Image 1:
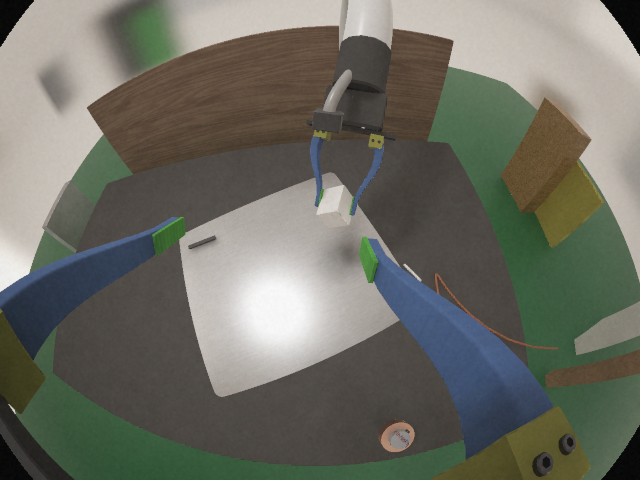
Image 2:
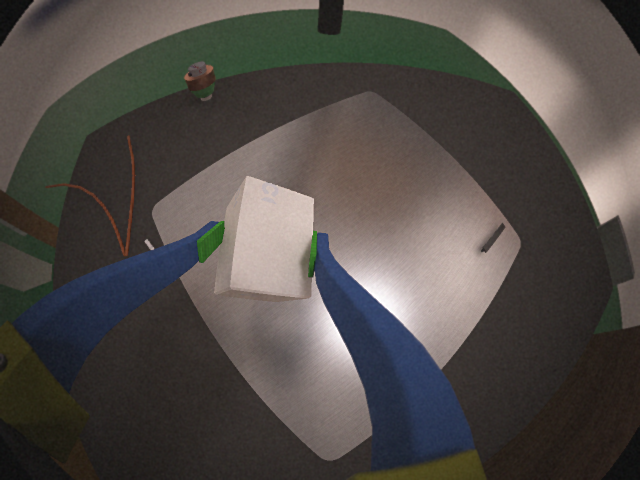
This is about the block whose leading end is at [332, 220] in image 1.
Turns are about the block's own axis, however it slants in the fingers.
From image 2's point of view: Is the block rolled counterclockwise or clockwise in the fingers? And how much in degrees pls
Clockwise, 31 degrees

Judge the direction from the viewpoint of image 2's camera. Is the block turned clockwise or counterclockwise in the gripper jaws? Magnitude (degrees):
Clockwise, 31 degrees

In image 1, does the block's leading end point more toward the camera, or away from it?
Toward

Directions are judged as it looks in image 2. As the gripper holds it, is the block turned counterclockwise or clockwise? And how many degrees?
Clockwise, 31 degrees
